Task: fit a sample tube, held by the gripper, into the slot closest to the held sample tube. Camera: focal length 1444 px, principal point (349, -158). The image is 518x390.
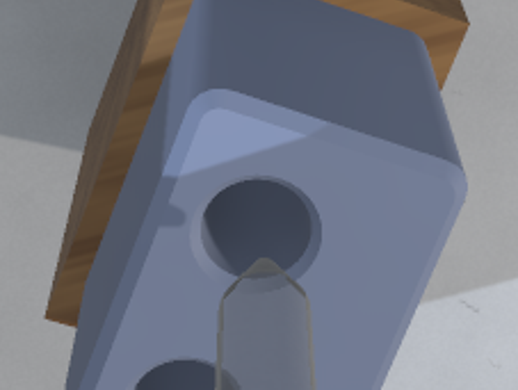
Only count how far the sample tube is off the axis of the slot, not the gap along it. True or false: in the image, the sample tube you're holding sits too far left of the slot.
False
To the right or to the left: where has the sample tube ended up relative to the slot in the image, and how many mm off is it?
To the right, 0.9 mm
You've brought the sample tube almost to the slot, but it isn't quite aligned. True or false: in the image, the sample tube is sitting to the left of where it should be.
False
